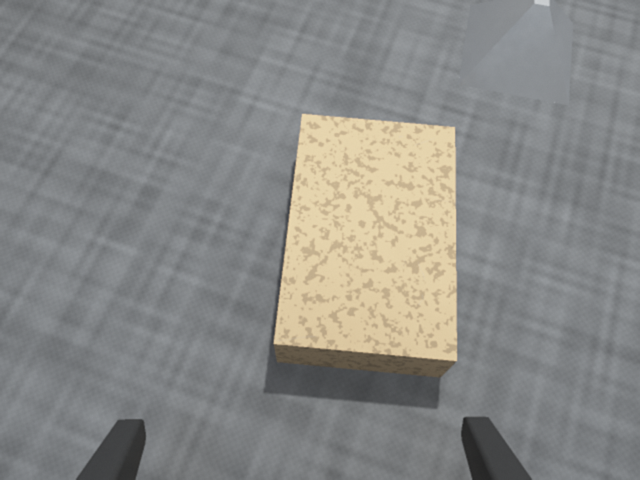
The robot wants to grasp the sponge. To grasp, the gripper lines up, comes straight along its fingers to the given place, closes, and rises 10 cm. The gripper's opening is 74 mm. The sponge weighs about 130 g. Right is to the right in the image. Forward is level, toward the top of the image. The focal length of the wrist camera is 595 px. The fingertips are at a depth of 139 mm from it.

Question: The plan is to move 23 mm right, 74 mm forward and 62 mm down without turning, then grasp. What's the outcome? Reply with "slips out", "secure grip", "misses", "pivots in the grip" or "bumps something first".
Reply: secure grip

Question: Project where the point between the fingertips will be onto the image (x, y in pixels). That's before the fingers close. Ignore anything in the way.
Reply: [367, 247]

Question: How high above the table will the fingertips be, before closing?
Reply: 17 mm
